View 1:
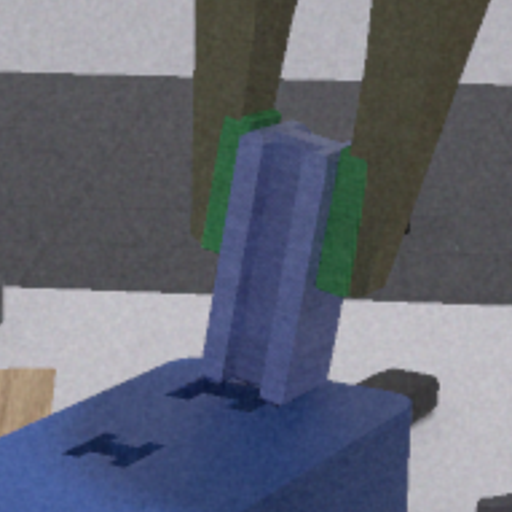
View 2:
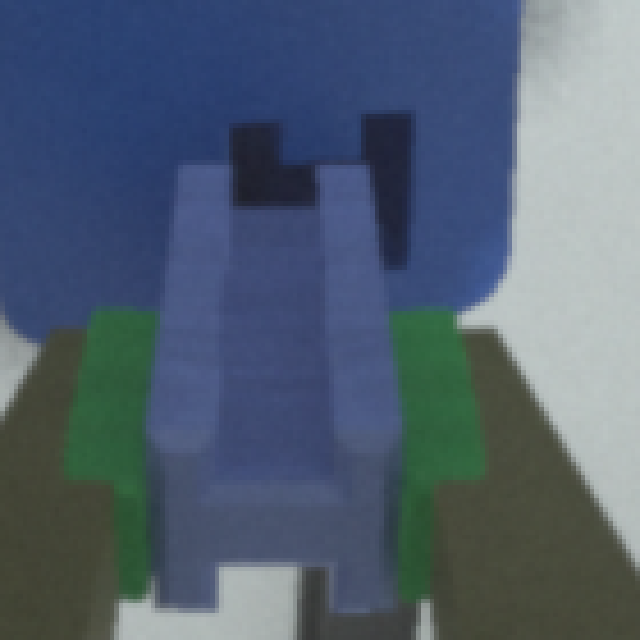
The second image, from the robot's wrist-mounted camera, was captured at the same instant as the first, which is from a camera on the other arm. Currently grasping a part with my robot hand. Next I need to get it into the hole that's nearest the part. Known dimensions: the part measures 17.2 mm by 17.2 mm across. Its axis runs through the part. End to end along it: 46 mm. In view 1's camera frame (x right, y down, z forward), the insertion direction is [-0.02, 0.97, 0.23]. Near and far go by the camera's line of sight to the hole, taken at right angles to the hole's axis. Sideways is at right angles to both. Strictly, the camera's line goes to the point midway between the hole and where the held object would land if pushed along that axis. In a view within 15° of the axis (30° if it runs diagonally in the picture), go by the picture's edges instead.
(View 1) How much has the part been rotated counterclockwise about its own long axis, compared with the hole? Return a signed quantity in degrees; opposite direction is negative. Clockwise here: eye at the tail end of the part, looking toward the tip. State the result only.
0

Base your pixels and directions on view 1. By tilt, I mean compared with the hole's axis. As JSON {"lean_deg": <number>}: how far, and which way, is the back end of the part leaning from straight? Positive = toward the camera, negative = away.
{"lean_deg": 5}

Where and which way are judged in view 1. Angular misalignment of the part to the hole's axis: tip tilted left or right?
Left

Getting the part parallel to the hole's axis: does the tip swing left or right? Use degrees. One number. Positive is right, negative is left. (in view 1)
9

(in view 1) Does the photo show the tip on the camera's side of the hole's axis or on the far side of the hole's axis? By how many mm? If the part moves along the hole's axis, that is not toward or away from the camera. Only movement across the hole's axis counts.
Far side, 0.1 mm

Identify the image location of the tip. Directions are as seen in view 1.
(262, 382)

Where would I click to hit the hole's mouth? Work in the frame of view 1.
(232, 390)

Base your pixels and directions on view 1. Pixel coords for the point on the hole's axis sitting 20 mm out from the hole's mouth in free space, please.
(233, 282)

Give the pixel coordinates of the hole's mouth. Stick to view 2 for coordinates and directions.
(321, 201)

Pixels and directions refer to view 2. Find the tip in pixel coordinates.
(274, 238)

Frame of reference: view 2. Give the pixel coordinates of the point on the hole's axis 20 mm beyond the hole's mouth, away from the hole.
(369, 302)

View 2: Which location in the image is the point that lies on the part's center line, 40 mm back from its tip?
(274, 484)

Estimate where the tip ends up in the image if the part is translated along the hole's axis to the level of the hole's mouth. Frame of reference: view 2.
(271, 231)

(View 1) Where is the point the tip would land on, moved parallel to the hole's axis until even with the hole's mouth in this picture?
(262, 390)
